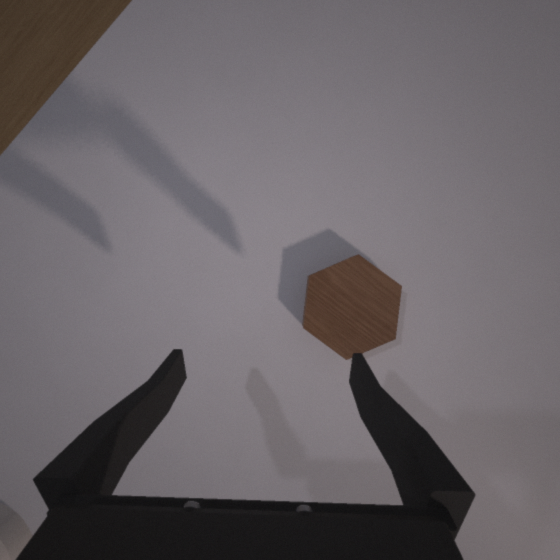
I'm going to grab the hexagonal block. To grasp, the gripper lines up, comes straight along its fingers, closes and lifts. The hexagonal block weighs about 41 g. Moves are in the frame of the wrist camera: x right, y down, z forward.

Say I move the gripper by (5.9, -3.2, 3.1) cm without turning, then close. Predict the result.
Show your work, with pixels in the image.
Open fingertips: (280, 306) and (418, 309)
Their height above the table: 2.6 cm
Way in: clear.
Between the pads: nothing. They close 0.8 cm short of it.
Answer: The fingers miss it, and close on air.
